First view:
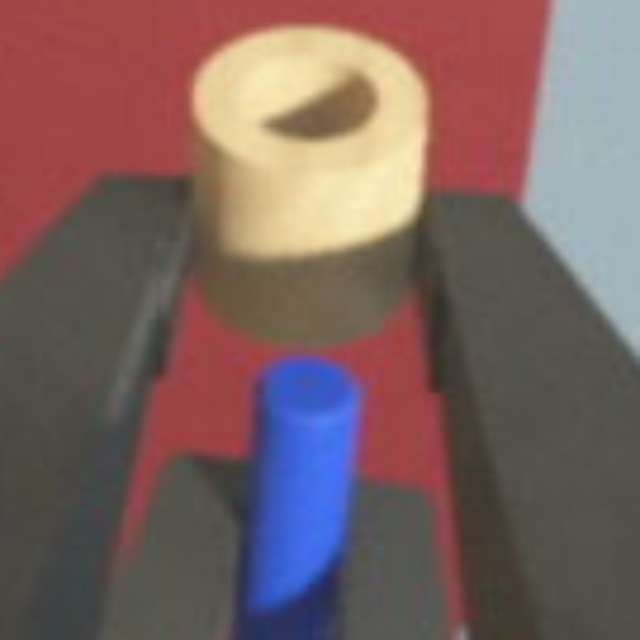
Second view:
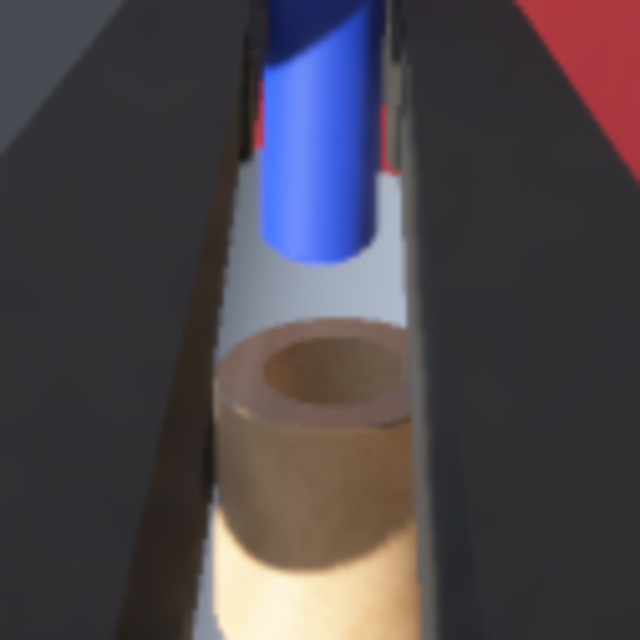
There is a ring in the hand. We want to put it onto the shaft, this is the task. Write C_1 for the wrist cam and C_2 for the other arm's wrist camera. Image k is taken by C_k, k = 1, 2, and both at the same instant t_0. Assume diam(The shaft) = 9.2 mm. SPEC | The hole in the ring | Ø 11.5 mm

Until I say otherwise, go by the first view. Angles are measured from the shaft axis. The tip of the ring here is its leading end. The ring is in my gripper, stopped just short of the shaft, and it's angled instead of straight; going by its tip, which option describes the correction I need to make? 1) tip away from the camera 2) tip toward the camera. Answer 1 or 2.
2

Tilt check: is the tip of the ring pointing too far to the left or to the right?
right

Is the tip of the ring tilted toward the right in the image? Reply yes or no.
yes

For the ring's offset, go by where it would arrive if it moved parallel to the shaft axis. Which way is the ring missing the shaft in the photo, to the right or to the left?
It's missing it to the left.

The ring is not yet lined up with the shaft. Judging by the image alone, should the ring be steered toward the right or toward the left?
Toward the right
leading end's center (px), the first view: (301, 269)
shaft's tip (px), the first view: (307, 384)
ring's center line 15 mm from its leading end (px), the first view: (308, 128)
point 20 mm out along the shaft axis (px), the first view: (330, 182)
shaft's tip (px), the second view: (318, 236)
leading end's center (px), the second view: (335, 369)
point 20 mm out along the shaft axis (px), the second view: (311, 466)
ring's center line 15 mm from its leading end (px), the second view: (336, 559)
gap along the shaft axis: 11 mm
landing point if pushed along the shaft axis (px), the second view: (339, 237)
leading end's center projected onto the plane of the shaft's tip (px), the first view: (289, 382)

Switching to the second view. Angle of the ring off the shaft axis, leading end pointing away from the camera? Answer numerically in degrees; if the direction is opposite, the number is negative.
+9

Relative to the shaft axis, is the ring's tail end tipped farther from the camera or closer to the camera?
closer
